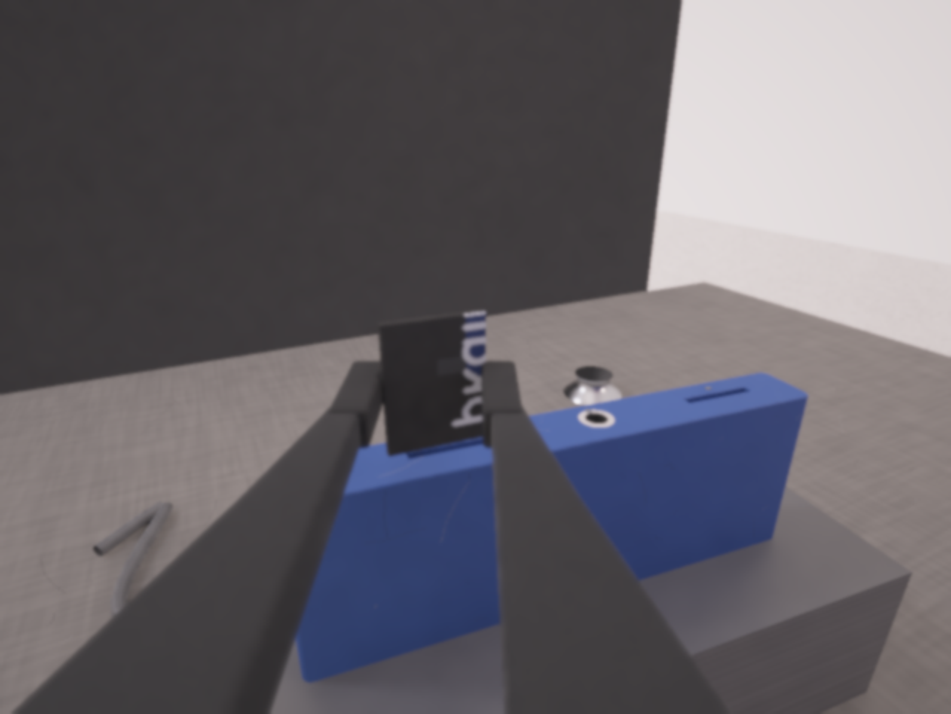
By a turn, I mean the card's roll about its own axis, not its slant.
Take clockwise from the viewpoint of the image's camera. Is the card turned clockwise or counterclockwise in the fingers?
counterclockwise
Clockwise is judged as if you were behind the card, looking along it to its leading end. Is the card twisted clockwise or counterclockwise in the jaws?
counterclockwise
